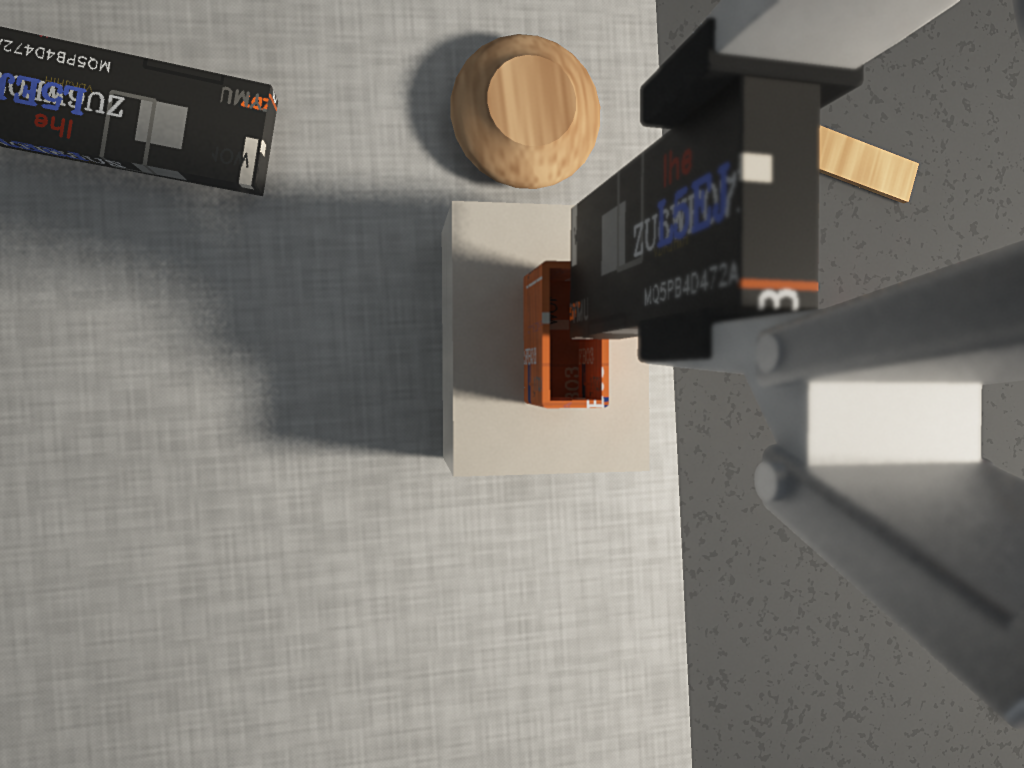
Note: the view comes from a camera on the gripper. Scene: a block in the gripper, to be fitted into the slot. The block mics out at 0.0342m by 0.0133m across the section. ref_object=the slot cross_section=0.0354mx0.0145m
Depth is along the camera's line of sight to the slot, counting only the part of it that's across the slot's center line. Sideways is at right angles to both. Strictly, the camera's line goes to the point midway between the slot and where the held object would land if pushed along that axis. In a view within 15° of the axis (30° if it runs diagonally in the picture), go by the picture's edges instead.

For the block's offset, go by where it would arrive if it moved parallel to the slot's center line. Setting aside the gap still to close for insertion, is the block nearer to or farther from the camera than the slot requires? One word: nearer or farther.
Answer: farther
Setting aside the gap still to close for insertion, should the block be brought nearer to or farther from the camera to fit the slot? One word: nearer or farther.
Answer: nearer
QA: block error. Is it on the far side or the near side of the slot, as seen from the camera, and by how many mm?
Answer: Far side, 9.5 mm
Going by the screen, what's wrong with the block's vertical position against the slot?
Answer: It's high
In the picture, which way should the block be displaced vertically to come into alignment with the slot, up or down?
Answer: Down
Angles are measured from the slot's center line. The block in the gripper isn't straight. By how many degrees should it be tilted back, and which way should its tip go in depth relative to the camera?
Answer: 2.9°, tip away from the camera
